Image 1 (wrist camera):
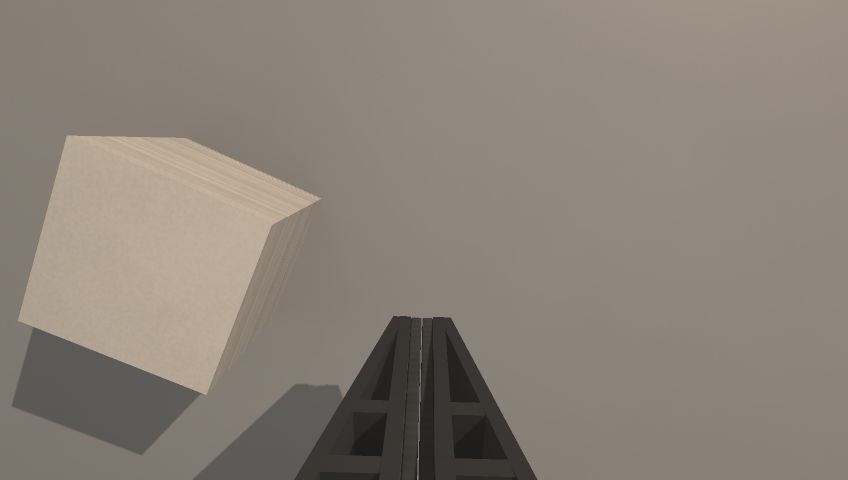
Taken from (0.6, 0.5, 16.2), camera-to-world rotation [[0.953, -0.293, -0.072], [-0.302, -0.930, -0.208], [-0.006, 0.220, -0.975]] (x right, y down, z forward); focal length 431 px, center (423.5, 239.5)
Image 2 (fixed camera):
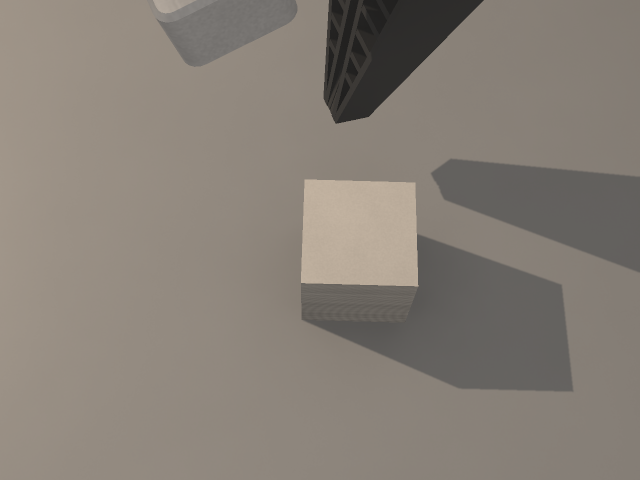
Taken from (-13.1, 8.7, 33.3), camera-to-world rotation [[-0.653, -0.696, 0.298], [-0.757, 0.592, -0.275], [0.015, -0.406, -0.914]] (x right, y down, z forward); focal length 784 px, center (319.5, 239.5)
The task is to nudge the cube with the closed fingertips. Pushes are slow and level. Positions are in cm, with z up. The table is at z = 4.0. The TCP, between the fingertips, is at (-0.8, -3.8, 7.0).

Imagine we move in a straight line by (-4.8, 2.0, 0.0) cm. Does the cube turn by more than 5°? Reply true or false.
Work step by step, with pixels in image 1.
The push goes from (421, 342) to (197, 321).
In image 1, it goes mostly left.
The center of mass is at (194, 249). Projected to the push's height, it's at (171, 260).
The push's line passes below the center of mass.
Pushing left, below the center of mass, turns it clockwise.
Answer: true

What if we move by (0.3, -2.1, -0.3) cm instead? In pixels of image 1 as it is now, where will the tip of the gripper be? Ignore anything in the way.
(459, 408)

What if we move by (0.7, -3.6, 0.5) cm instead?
(497, 479)
